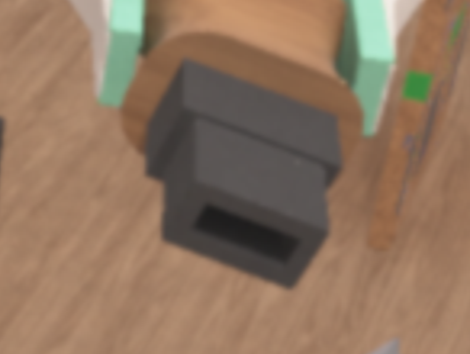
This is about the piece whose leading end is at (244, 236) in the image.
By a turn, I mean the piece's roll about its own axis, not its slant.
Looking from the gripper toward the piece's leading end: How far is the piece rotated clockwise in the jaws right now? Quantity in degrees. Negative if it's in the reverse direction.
-16

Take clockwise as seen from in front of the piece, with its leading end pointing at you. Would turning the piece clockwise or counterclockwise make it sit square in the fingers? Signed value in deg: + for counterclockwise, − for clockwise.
+16
